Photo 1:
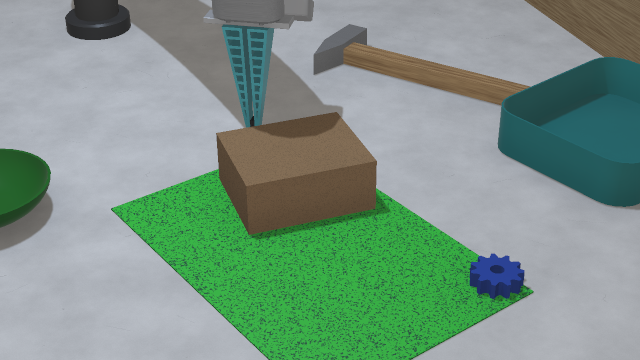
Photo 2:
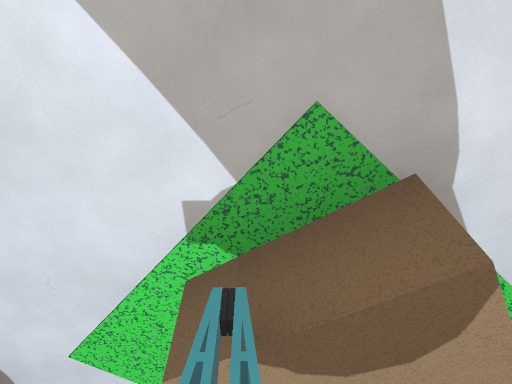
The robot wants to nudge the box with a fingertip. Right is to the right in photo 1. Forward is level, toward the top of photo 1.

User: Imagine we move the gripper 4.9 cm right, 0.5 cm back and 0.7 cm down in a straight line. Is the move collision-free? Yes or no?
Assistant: No
